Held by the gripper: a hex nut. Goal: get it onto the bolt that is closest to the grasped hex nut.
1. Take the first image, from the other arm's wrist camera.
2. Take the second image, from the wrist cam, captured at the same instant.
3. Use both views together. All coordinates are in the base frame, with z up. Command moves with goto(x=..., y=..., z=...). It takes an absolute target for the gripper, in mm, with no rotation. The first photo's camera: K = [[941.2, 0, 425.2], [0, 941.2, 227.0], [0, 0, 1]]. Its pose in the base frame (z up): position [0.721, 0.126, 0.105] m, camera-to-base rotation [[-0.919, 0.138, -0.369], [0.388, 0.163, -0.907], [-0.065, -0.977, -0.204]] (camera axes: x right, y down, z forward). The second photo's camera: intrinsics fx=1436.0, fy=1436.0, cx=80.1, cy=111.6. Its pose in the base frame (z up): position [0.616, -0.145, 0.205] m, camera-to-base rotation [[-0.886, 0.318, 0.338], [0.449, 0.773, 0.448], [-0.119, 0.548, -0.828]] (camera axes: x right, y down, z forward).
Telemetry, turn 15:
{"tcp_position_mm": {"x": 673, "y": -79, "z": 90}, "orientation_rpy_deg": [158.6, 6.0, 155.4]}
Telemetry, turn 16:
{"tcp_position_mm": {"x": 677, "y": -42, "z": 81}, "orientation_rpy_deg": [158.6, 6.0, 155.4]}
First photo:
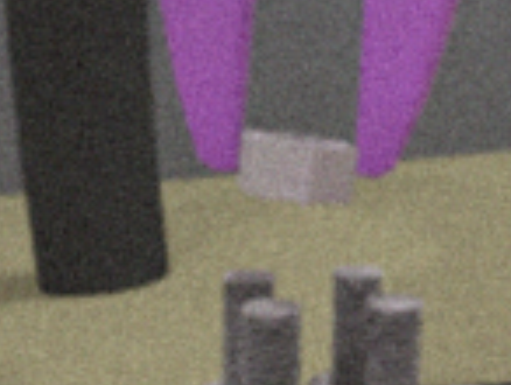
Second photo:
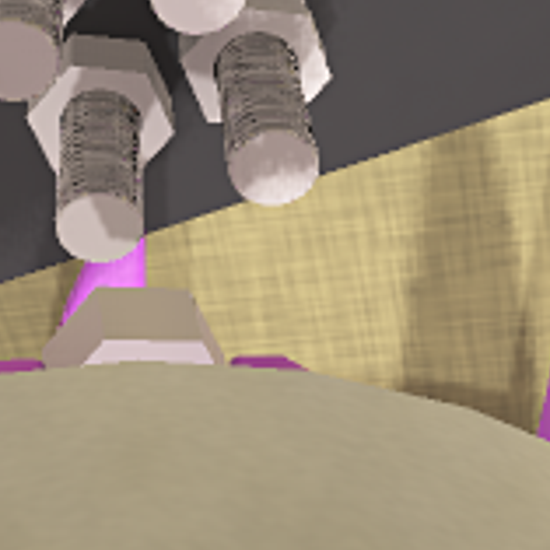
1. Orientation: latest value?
[158.6, 6.0, 155.4]

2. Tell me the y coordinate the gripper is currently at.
-42 mm

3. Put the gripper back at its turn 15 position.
goto(x=673, y=-79, z=90)
